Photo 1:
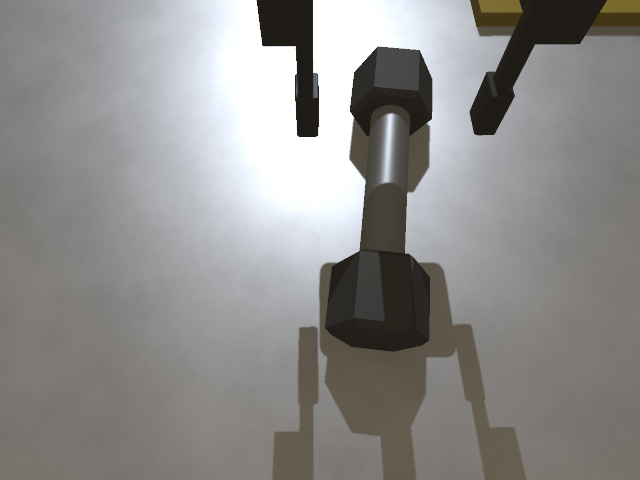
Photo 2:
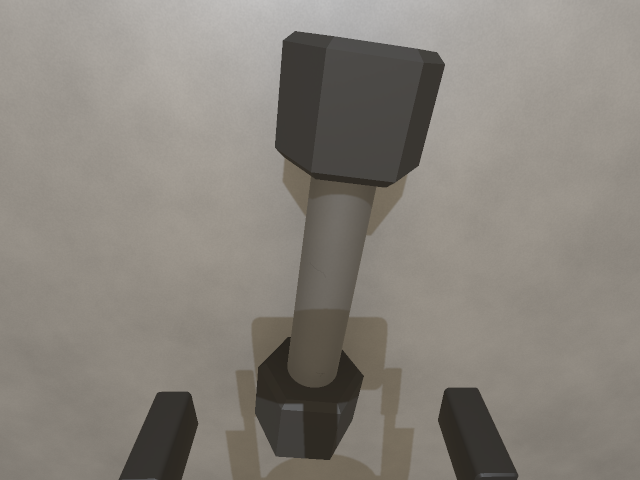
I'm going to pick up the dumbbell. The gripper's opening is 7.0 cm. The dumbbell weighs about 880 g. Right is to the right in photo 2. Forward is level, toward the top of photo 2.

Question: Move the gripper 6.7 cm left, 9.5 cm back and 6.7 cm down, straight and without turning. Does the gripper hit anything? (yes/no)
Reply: yes

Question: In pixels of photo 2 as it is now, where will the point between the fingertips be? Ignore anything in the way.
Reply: [197, 418]
